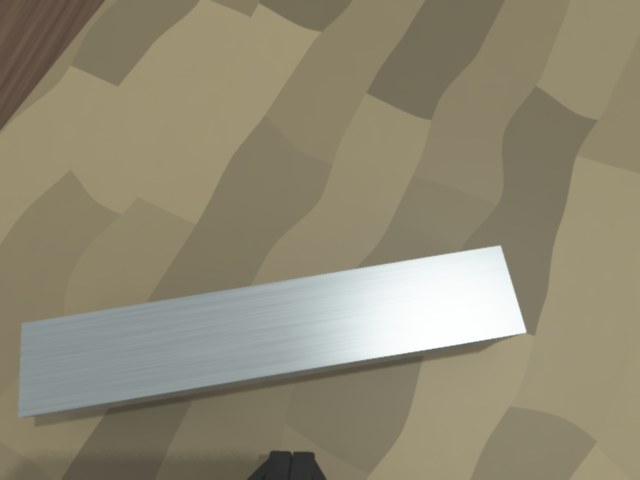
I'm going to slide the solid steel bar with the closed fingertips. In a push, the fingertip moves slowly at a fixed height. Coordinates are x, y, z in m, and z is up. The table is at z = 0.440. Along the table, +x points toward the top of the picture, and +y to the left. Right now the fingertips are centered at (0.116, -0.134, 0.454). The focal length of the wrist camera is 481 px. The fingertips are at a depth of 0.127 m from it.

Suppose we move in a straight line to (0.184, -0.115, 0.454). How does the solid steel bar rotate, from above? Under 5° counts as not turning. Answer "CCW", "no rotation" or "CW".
CW

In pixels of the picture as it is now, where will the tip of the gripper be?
(233, 229)
